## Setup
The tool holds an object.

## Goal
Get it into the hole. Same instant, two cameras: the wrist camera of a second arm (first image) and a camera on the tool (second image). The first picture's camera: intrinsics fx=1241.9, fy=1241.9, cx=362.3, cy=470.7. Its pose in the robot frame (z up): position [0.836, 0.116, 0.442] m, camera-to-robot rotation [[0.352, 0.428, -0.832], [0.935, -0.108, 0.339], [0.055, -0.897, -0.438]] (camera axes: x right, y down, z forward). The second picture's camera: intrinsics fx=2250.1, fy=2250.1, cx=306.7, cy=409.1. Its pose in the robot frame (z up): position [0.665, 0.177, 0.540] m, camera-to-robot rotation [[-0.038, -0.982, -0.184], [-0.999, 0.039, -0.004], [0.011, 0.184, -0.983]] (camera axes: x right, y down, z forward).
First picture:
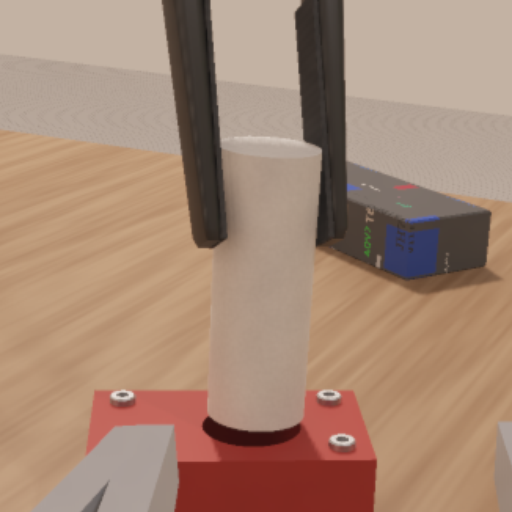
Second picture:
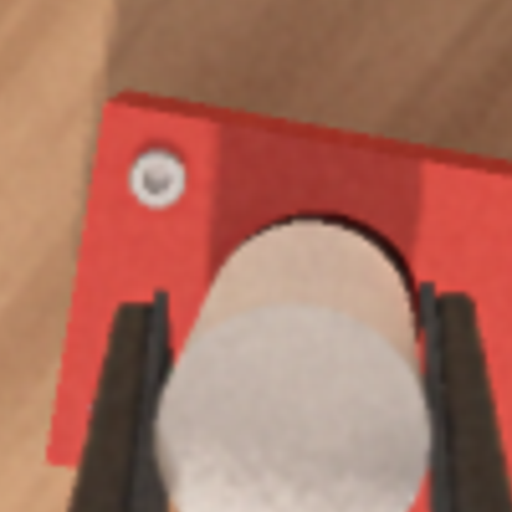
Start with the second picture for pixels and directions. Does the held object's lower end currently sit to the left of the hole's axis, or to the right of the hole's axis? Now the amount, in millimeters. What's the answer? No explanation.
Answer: Left, 0.8 mm
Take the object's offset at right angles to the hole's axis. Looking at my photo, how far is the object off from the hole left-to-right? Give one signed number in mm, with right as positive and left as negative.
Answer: -0.8 mm
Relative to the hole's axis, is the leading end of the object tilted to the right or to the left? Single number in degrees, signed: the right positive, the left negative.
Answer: 2
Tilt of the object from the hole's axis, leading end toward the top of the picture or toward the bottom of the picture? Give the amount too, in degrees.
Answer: 0°
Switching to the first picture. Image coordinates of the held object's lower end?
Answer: [255, 411]
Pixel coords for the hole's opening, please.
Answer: [251, 426]
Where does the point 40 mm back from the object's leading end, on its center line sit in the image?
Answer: [267, 192]
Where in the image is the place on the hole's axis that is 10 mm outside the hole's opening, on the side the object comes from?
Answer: [252, 374]
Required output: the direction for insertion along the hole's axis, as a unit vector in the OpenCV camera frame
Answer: [-0.06, 0.90, 0.44]
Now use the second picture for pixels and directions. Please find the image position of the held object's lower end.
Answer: [308, 325]
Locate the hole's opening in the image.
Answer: [317, 316]
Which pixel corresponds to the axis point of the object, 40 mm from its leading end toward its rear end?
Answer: [295, 416]
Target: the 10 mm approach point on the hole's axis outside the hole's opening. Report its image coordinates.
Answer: [319, 333]
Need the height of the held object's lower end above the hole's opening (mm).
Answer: 2.5 mm
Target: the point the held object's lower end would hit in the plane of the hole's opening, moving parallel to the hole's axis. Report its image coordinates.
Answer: [307, 321]
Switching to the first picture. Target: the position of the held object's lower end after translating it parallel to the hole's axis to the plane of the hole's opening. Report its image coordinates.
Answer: [255, 424]
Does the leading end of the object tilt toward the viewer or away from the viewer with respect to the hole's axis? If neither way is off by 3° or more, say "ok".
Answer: ok
